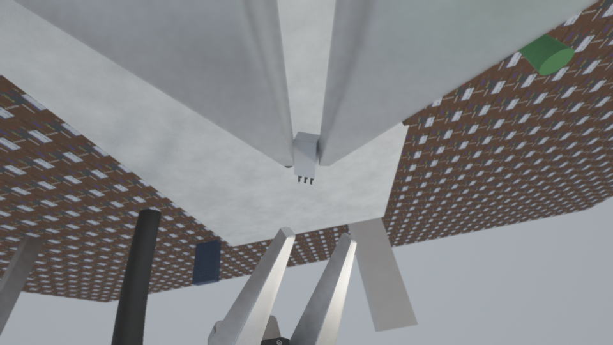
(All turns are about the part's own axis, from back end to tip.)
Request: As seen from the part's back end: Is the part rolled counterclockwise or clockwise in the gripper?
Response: clockwise
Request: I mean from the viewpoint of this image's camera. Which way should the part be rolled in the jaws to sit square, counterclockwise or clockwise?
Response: counterclockwise
